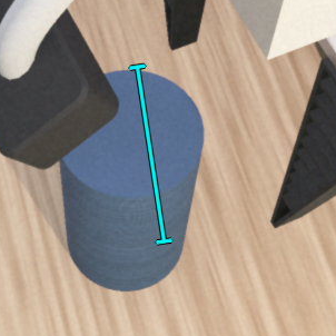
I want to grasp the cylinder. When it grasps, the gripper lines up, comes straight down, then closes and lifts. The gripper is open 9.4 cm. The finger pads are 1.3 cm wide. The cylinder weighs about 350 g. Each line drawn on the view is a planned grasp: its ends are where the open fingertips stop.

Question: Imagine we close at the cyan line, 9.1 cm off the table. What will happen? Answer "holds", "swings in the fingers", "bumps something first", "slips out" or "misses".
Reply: holds
